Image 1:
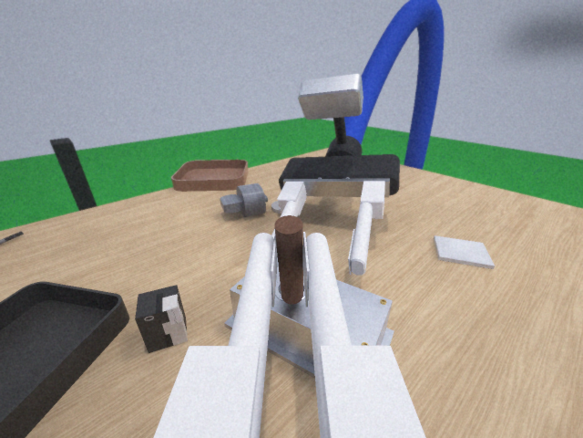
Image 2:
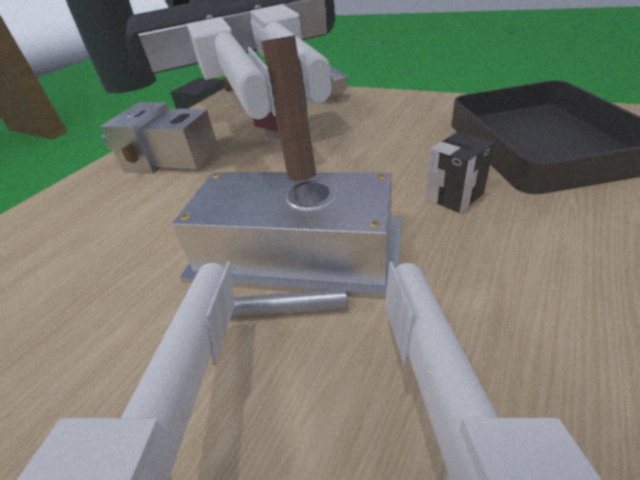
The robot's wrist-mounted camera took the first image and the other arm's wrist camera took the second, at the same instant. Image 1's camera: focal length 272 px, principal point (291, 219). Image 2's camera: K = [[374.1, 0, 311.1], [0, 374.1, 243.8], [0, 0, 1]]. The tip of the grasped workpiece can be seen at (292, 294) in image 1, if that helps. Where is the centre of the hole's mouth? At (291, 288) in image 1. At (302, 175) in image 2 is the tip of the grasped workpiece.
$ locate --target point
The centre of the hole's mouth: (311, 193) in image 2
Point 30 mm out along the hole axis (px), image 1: (291, 255)
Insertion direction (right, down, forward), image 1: [0.00, 0.88, 0.48]
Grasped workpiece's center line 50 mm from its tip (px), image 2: (284, 75)
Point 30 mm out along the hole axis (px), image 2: (303, 139)
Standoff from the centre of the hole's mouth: 4.8 mm
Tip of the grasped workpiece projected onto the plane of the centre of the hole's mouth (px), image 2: (303, 183)
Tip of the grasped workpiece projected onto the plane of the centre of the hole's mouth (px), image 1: (292, 299)
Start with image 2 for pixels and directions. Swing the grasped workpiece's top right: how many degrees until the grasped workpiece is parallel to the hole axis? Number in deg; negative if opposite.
+1
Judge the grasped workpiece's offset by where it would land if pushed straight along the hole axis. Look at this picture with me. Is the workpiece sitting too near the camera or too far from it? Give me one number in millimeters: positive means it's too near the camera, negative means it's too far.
-11.0 mm
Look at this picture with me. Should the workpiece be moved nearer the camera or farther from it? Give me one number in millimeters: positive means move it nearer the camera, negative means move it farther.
+11.0 mm
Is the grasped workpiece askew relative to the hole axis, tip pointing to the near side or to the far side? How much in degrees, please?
Near side, 11 deg
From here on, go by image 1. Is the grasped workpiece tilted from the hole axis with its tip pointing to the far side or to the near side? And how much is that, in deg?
Far side, 11 deg
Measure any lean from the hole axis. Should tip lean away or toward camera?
toward
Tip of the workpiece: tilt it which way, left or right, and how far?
2° to the left
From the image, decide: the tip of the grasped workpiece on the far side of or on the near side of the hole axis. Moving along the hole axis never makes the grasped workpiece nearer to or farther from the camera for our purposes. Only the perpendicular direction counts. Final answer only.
Near side
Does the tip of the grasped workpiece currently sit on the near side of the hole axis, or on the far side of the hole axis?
Near side
